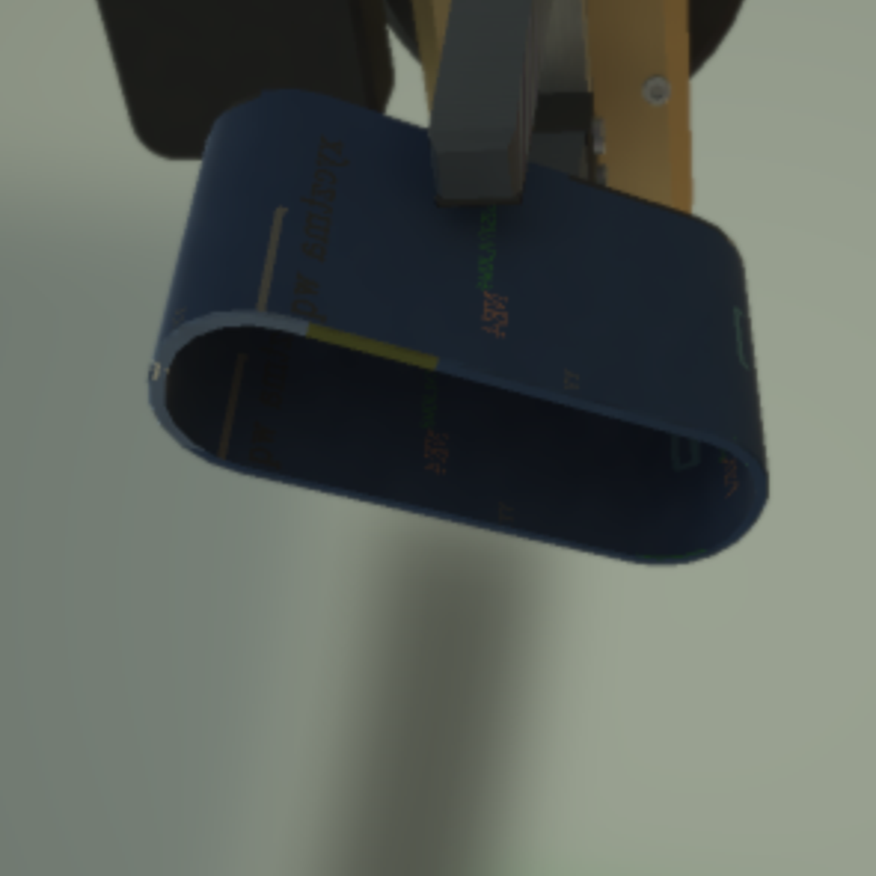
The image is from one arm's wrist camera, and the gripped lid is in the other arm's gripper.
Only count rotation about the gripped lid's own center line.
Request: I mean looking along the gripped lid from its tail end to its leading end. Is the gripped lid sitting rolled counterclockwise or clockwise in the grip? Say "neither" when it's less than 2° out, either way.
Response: counterclockwise
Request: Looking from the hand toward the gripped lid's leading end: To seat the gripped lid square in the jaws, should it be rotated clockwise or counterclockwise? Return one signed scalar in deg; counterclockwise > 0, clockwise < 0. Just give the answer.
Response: -25
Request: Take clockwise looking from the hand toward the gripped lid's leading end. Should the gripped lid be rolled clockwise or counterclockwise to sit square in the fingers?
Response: clockwise
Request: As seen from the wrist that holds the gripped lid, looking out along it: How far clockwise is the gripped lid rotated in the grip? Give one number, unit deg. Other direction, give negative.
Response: -25
